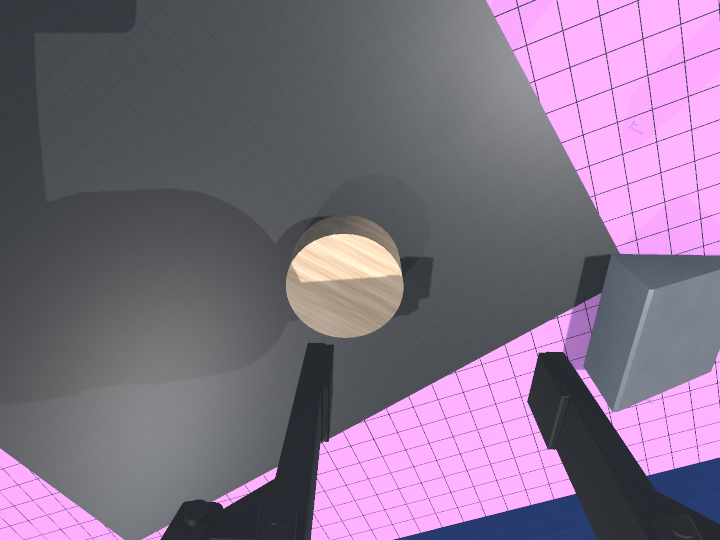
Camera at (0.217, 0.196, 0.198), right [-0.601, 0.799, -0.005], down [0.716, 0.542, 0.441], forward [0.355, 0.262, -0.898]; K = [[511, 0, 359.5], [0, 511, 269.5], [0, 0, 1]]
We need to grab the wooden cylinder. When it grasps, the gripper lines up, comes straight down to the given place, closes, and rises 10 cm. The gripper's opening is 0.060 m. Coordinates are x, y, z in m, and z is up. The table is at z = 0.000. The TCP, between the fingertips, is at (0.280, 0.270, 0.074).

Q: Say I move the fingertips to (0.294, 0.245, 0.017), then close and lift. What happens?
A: It's held firmly, and lifts cleanly.
